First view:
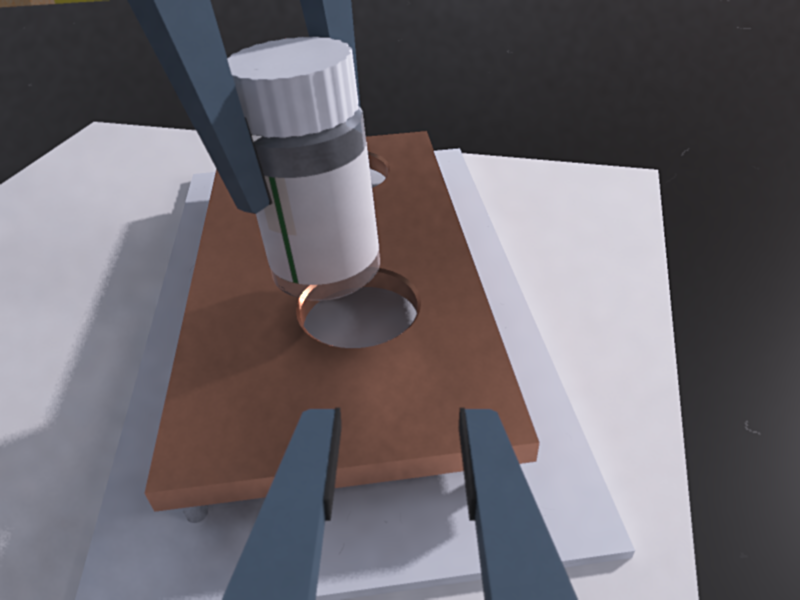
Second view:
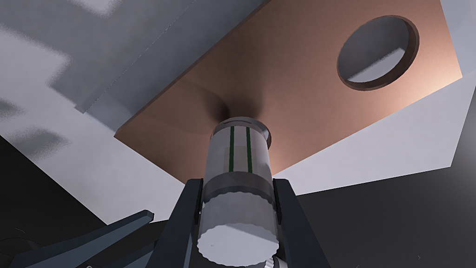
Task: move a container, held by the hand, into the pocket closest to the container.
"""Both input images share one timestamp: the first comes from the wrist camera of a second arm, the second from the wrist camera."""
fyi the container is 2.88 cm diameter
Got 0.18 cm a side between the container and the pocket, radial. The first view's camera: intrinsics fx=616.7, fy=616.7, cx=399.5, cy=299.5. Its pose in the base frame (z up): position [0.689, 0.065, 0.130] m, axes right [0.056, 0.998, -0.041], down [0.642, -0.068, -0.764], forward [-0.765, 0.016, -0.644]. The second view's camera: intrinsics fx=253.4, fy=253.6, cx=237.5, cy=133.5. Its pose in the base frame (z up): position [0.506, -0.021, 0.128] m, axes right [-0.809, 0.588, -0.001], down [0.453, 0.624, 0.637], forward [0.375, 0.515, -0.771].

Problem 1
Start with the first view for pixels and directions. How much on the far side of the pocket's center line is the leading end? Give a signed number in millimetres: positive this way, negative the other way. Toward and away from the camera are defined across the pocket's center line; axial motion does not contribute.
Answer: 4
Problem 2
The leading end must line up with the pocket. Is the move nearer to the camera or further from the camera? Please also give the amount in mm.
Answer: Nearer, 4 mm
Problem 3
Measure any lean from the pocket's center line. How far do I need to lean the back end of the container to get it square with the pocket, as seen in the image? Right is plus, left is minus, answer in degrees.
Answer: 2°
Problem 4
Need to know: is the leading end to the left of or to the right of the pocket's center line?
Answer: Left
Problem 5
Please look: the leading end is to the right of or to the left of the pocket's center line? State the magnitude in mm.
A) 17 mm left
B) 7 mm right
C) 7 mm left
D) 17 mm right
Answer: C
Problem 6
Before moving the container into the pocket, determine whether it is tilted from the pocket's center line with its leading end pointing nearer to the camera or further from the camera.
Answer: Nearer
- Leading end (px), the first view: (327, 271)
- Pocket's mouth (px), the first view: (358, 304)
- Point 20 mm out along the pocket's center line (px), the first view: (352, 244)
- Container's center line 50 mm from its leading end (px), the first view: (292, 86)
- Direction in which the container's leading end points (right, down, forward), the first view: [0.08, 0.78, 0.62]
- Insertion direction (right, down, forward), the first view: [0.04, 0.76, 0.64]
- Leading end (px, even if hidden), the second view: (237, 141)
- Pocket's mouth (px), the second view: (241, 141)
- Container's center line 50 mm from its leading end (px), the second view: (238, 229)
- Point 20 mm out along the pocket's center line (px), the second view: (241, 167)
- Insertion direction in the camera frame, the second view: [0.00, -0.64, 0.77]
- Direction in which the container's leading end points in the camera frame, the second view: [0.00, -0.60, 0.80]
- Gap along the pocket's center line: 9 mm
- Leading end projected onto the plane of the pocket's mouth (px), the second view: (237, 130)
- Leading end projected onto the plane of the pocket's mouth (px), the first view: (331, 298)
